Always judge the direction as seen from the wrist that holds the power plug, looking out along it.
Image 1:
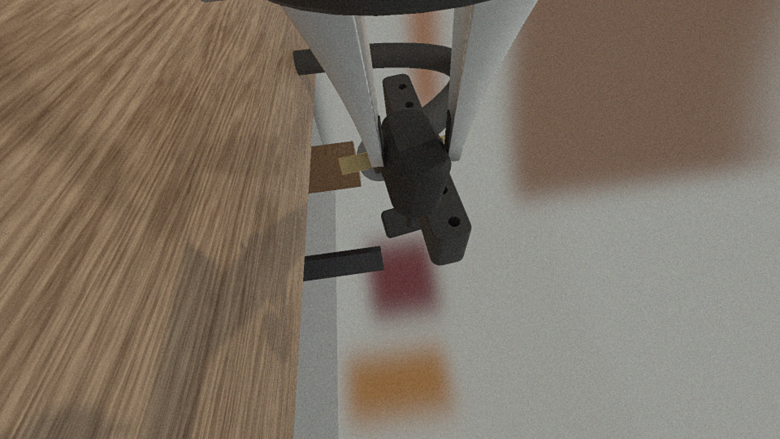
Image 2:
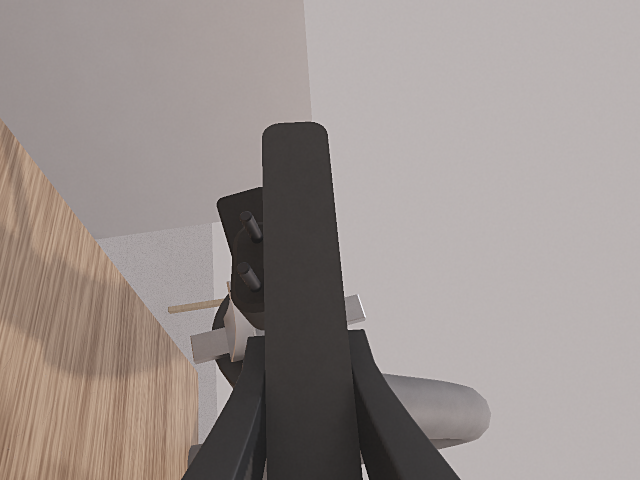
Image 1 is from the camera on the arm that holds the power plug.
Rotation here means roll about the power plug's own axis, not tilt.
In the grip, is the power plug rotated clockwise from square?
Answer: no
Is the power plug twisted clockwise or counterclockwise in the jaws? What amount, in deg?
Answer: counterclockwise, 14°
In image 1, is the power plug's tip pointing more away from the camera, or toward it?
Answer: away
